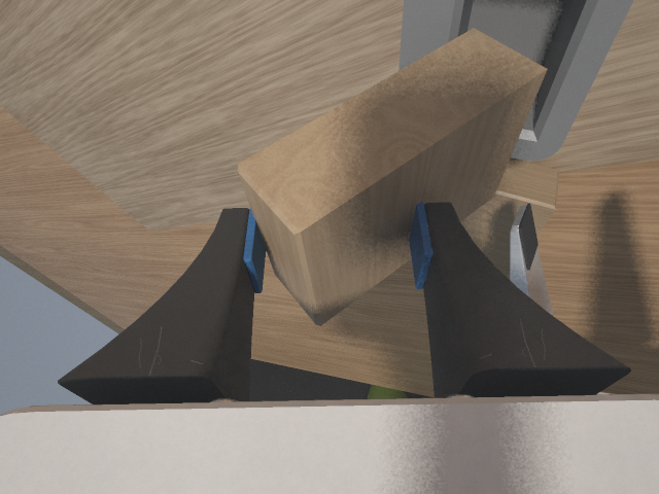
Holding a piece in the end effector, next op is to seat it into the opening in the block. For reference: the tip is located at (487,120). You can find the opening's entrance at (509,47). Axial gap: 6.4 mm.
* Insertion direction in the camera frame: [0.34, -0.79, 0.51]
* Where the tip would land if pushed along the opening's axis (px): (490,106)
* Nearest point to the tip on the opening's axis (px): (505,62)
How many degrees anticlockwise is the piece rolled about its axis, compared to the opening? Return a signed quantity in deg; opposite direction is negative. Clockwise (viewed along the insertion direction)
-2
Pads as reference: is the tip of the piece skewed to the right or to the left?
Right
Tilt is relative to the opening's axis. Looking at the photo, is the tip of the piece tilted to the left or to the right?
To the right.
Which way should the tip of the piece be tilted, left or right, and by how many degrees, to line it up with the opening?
Left, 33 degrees
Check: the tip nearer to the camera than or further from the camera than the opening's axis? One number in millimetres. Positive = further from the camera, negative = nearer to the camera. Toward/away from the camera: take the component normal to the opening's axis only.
17.7
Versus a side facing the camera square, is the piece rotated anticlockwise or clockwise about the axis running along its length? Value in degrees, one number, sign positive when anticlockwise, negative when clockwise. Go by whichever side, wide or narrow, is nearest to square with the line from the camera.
30
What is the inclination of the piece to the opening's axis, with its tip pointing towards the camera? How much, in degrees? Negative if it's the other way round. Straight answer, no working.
0
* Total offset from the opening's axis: 17.7 mm
